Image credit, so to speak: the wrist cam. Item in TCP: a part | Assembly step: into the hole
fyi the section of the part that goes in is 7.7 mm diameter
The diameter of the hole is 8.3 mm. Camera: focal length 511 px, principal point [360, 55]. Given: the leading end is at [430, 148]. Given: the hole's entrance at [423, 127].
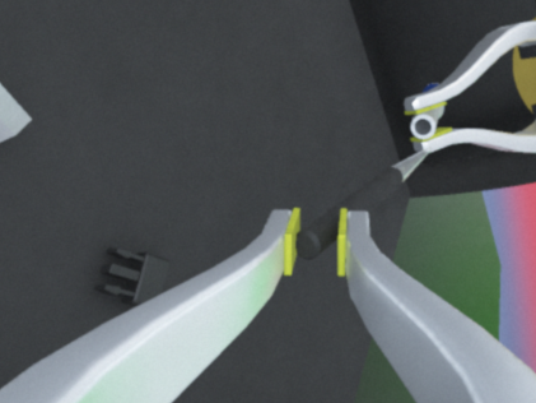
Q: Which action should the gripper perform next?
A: Tilt the part's back end 13 deg right, pivoting on its leading end. Move the part 3.7 mm left and 9.7 mm toward the top of the picture. Then guide it straight in.

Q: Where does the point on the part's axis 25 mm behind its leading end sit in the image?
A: [414, 160]

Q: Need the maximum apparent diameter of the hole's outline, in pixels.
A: 17

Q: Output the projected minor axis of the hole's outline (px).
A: 17

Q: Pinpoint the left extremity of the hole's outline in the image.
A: [414, 126]

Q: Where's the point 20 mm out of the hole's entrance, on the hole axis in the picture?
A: [420, 135]

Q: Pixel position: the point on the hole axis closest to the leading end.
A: [422, 127]

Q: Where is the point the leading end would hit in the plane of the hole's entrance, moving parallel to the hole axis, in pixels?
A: [430, 147]
